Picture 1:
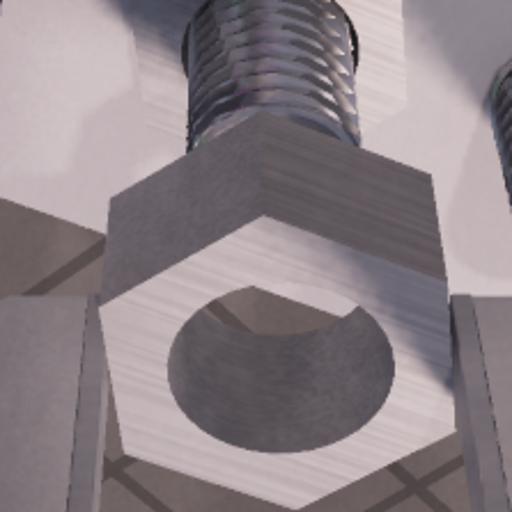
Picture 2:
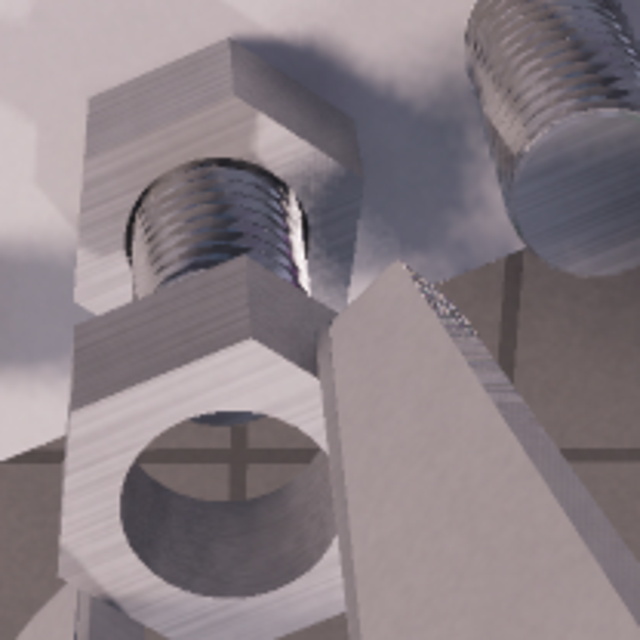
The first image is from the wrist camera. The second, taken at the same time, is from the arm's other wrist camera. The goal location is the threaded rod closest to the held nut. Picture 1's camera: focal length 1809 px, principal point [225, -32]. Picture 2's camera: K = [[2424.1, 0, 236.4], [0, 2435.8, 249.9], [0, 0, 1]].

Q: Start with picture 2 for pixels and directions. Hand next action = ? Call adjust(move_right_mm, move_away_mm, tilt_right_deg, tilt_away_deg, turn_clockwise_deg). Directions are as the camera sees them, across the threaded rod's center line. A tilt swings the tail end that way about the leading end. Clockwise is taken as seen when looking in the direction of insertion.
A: adjust(0.0, 0.0, 0, 0, 0)
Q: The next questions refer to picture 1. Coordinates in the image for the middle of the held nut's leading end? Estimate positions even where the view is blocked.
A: [277, 255]
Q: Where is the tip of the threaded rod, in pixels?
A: [275, 182]
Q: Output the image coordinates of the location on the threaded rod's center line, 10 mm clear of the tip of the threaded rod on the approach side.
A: [278, 282]
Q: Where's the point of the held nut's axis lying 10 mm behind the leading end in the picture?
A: [280, 368]
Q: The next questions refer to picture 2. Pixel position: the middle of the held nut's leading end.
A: [225, 413]
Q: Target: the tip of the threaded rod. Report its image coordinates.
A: [223, 352]
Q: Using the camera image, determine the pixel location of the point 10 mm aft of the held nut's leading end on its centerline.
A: [231, 504]
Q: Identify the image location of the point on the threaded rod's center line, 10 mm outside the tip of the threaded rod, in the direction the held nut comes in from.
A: [227, 436]
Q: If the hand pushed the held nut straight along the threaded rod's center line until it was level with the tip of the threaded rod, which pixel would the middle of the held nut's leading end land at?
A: [222, 351]
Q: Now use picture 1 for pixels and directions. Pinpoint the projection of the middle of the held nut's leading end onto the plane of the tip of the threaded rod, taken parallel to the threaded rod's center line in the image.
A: [274, 182]
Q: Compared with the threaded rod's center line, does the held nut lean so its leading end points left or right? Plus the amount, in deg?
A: 0°
